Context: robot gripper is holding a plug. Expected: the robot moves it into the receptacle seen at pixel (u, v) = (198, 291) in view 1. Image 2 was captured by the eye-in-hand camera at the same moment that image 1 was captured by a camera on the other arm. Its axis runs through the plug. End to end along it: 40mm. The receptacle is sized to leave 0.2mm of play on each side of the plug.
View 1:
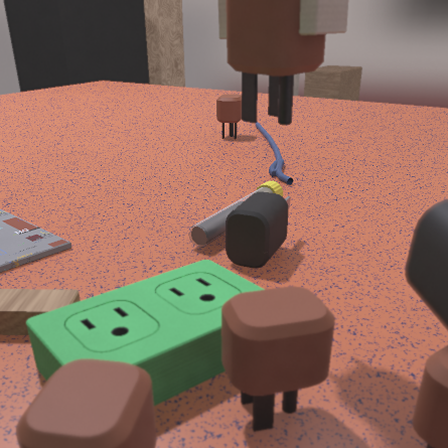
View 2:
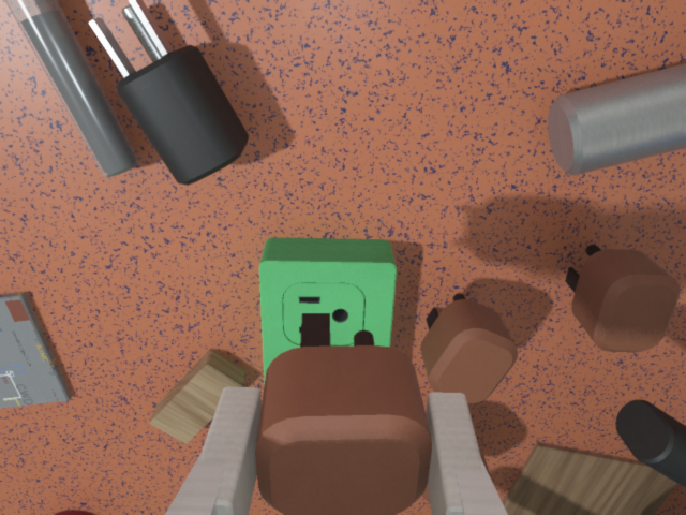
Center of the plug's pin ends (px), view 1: [272, 121]
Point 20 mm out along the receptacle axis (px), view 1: [196, 243]
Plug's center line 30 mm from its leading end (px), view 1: [275, 24]
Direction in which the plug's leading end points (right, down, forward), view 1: [0.03, 0.85, 0.52]
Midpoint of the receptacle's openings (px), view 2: [323, 315]
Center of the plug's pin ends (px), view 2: [338, 337]
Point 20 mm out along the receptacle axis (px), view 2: [323, 349]
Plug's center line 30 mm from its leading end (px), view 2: [342, 436]
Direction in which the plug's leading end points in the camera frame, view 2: [-0.05, -0.48, 0.88]
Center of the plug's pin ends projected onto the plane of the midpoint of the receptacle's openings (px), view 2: [336, 234]
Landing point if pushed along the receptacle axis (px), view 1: [266, 271]
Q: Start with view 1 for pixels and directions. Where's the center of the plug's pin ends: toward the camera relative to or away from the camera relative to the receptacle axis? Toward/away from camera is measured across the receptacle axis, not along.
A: Away
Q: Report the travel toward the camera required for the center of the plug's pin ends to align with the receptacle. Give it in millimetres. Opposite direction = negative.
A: 17.6
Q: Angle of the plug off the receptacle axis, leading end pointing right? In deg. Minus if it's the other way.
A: 1
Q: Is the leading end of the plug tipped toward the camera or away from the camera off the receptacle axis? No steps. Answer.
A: Away
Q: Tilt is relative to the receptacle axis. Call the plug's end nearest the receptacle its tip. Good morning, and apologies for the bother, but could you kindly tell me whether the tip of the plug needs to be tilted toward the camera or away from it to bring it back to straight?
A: Toward
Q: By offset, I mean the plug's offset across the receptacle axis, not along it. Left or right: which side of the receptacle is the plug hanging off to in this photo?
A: right
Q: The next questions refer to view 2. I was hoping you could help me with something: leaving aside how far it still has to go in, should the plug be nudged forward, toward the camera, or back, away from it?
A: back
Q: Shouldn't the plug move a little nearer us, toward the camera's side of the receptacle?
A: No
